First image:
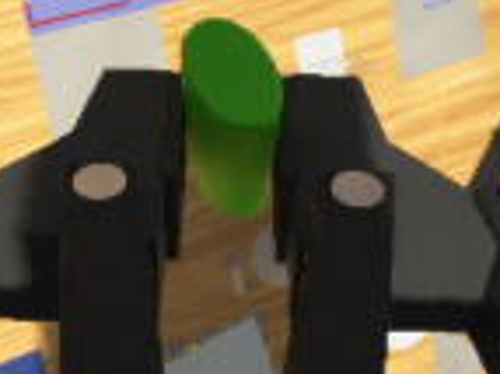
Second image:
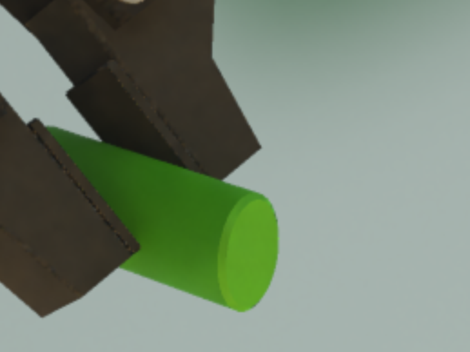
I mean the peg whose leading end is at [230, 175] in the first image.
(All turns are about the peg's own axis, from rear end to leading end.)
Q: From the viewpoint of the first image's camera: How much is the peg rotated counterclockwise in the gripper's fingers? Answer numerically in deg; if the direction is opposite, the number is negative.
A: 31
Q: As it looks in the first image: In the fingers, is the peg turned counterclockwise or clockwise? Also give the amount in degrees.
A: 31° counterclockwise
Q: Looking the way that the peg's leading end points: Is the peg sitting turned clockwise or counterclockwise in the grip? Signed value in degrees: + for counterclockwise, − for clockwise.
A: 31
